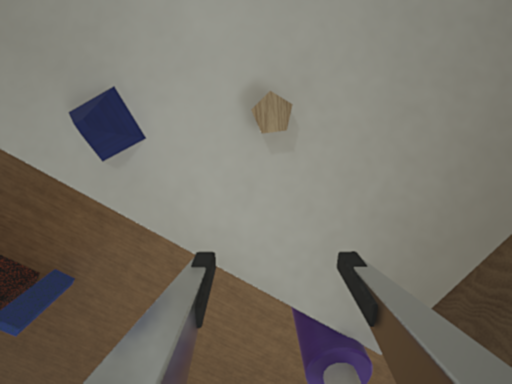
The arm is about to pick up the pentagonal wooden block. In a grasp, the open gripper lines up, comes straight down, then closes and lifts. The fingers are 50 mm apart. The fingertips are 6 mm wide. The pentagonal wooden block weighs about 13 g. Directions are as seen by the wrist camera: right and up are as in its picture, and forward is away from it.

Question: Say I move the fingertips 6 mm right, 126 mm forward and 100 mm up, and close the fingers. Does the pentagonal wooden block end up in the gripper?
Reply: Yes.

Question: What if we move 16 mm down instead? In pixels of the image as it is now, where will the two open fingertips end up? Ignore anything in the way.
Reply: (215, 299) and (336, 298)

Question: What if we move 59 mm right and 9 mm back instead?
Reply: (369, 267) and (500, 266)

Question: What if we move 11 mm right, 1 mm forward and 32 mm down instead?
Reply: (242, 337) and (361, 336)

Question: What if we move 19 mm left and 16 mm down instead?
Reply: (169, 299) and (290, 298)

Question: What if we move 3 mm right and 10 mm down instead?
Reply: (222, 283) and (342, 283)

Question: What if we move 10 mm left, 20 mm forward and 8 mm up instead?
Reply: (202, 232) and (302, 232)

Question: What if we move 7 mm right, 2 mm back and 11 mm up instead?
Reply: (232, 233) and (354, 233)
